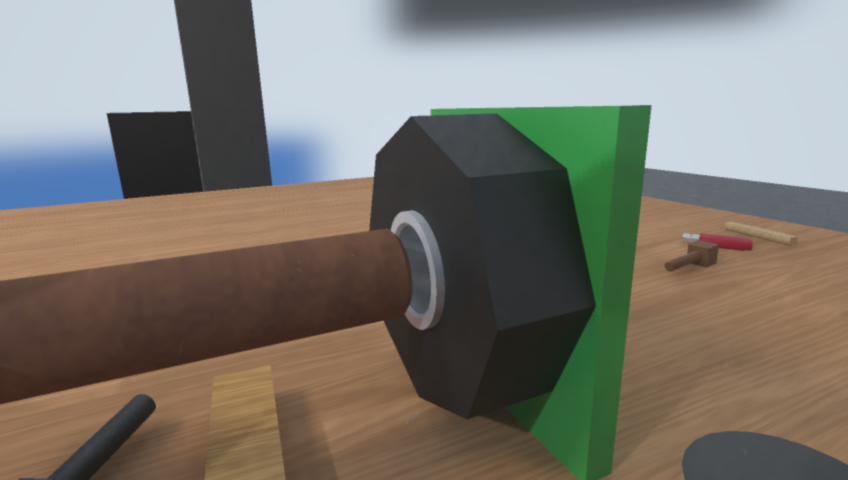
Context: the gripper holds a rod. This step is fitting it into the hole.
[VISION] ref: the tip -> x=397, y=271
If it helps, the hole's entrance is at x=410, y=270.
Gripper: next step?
It's lined up and straight, so guide it straight in.
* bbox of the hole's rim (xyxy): [393, 226, 429, 314]
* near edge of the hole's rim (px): x=427, y=267
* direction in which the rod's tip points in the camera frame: [0.91, -0.14, 0.39]
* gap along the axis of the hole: 0.0048 m
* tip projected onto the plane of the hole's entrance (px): x=410, y=269
